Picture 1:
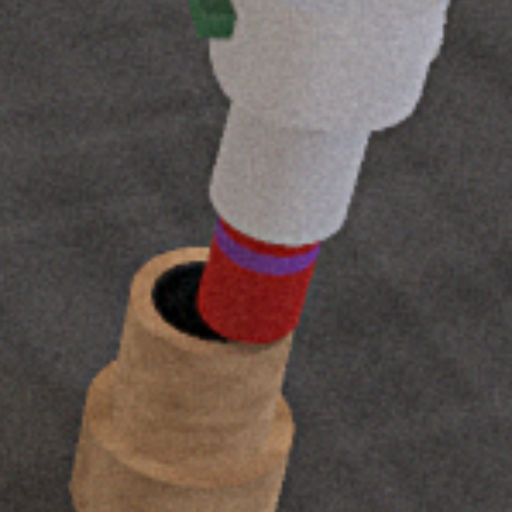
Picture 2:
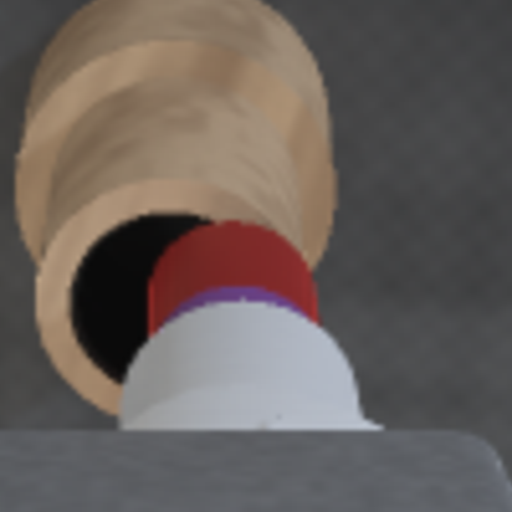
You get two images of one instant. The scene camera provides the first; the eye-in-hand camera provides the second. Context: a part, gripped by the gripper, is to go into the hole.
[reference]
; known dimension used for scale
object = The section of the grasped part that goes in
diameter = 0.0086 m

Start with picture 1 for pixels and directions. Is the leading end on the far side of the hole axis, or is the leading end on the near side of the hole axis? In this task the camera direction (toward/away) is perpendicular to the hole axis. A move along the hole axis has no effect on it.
Near side
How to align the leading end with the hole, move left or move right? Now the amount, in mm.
Left, 3 mm
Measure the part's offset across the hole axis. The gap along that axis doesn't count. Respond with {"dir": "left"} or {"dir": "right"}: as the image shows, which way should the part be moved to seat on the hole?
{"dir": "left"}
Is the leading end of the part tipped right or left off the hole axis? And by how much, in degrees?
Left, 2°
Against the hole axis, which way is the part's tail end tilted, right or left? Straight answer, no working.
Right
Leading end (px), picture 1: (247, 311)
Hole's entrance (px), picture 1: (213, 301)
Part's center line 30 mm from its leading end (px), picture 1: (323, 34)
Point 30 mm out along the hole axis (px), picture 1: (273, 22)
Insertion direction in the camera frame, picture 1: [-0.01, 0.74, 0.68]
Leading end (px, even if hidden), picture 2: (231, 296)
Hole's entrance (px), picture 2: (171, 307)
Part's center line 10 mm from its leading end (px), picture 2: (237, 386)
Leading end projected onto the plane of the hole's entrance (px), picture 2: (231, 287)
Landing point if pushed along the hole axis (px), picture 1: (244, 320)
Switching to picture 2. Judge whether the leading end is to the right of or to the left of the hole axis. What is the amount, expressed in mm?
Right, 3 mm
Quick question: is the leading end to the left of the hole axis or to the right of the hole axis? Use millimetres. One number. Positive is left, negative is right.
-3
